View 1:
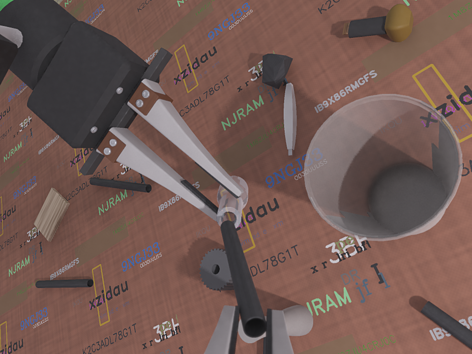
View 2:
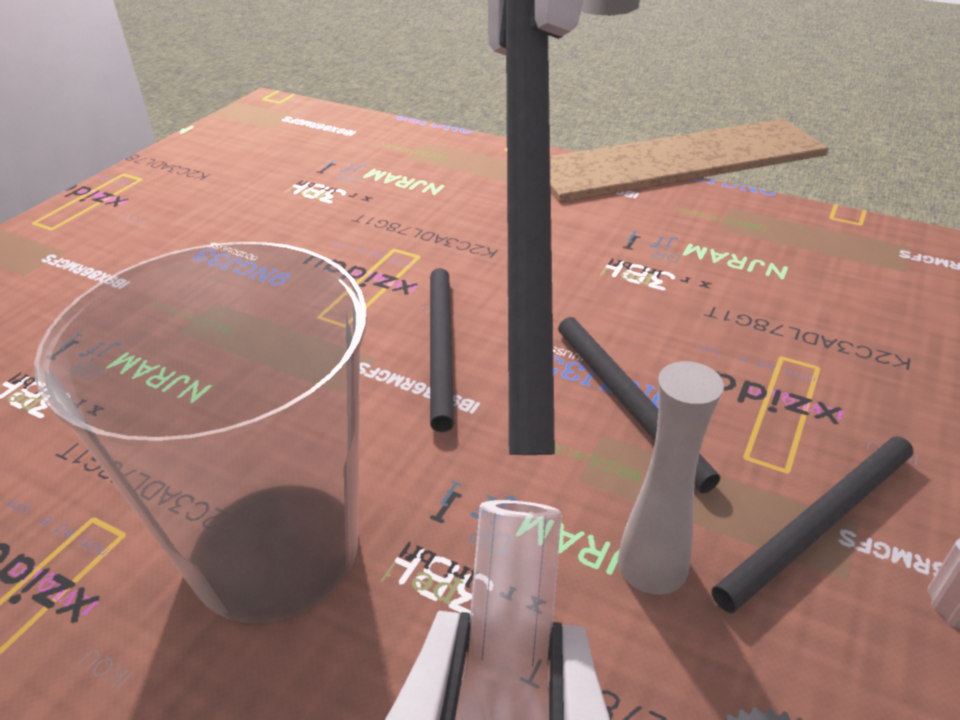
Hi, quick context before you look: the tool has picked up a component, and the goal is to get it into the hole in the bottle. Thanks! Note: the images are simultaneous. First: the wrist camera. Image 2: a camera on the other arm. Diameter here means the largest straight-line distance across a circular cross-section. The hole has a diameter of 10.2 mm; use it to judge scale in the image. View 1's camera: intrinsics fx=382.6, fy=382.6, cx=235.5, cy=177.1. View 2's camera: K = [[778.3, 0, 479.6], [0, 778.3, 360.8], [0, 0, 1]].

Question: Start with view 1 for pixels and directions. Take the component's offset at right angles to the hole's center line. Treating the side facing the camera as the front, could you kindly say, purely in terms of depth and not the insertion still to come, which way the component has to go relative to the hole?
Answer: Toward the front

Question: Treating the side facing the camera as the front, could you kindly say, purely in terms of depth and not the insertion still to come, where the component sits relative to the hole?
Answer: Behind it
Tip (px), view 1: (227, 227)
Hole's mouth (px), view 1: (228, 218)
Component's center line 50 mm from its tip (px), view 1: (238, 265)
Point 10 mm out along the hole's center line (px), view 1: (227, 224)
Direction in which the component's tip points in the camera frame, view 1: [-0.12, -0.25, 0.96]
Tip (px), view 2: (531, 454)
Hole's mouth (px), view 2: (520, 507)
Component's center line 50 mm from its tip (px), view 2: (529, 211)
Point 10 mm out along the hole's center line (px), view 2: (525, 456)
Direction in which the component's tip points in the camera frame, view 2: [0.00, 0.99, -0.15]
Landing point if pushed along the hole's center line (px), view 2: (527, 507)
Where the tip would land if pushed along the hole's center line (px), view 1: (228, 221)

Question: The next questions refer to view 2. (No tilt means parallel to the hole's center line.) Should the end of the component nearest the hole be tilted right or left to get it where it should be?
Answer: left

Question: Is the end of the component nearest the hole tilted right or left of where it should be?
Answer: right
